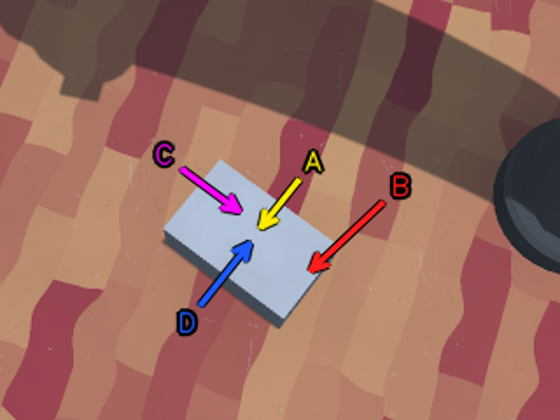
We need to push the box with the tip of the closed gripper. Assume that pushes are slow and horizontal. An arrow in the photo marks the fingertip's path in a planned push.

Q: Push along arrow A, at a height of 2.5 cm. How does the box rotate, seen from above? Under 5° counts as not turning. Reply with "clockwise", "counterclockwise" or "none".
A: none
